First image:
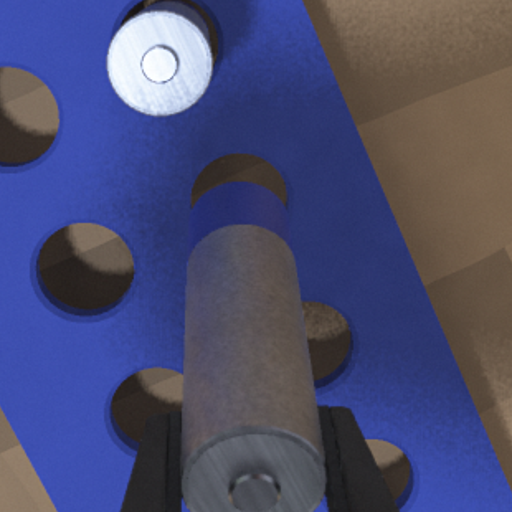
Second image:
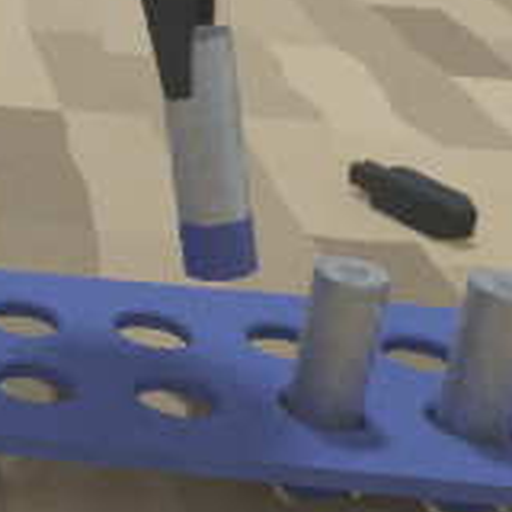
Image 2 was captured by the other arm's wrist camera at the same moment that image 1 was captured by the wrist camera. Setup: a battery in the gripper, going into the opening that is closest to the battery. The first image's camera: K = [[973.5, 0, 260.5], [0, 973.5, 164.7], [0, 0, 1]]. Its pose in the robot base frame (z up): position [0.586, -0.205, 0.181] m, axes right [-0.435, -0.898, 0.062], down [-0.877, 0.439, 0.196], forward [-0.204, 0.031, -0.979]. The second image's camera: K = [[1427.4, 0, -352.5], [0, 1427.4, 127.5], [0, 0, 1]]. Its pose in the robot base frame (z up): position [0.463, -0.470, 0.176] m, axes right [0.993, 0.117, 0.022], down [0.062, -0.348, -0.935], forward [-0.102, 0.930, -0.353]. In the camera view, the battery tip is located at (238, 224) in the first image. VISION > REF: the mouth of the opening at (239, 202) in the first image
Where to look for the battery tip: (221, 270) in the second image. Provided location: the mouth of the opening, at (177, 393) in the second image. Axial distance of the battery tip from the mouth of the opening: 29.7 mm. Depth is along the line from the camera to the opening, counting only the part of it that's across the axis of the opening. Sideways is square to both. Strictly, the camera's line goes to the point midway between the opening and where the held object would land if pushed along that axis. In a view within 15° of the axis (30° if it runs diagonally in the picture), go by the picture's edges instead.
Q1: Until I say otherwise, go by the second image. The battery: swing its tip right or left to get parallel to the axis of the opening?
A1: Left
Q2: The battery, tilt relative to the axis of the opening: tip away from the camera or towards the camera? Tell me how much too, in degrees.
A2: Towards, 2.9°
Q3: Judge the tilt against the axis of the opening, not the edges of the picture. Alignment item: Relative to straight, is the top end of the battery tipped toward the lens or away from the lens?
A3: The top end is tipped 2.9° away from the lens.
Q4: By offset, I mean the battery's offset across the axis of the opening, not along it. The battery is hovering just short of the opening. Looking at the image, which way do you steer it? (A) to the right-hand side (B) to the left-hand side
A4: B
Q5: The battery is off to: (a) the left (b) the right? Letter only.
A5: b
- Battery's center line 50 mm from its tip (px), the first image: (254, 485)
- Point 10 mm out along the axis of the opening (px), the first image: (242, 216)
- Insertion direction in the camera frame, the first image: [-0.06, -0.20, 0.98]
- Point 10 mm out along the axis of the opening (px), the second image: (185, 352)
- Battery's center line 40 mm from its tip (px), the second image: (198, 81)
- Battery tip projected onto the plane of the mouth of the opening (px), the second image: (198, 396)
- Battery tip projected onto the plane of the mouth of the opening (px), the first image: (231, 180)
